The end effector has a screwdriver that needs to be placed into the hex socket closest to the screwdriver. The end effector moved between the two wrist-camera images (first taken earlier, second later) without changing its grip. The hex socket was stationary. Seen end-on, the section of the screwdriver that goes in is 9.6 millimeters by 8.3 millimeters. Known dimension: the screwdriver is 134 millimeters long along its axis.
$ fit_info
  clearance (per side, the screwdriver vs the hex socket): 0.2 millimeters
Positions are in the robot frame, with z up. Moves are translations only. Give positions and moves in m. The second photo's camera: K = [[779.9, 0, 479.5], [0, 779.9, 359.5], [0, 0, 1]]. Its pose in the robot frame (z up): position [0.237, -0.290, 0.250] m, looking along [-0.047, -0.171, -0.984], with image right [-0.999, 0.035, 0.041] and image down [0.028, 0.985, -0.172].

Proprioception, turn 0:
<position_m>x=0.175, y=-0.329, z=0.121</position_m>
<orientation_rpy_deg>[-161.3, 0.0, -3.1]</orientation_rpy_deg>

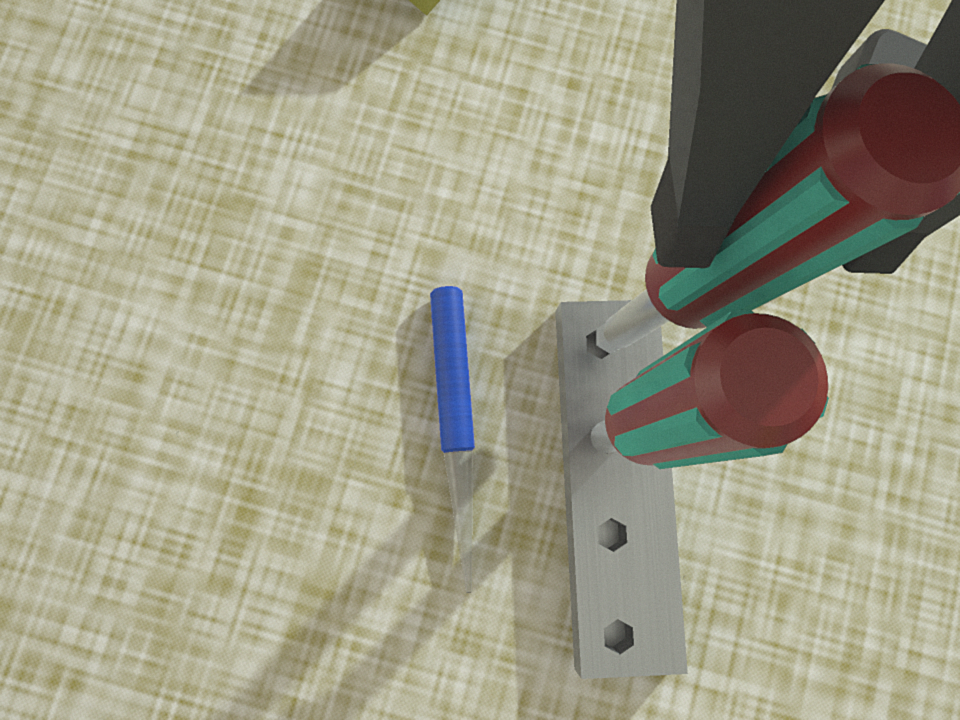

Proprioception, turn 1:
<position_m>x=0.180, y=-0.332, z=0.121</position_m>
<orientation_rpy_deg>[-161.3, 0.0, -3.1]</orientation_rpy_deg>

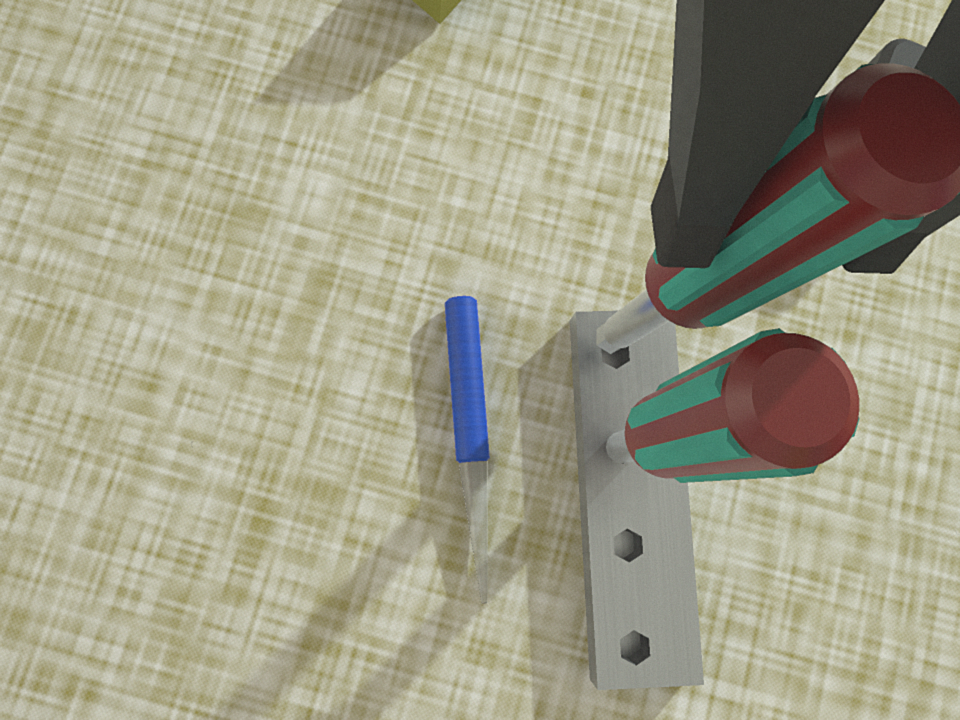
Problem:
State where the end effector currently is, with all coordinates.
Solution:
x=0.180, y=-0.332, z=0.121

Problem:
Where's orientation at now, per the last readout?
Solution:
[-161.3, 0.0, -3.1]

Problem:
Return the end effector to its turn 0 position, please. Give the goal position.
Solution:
x=0.175, y=-0.329, z=0.121
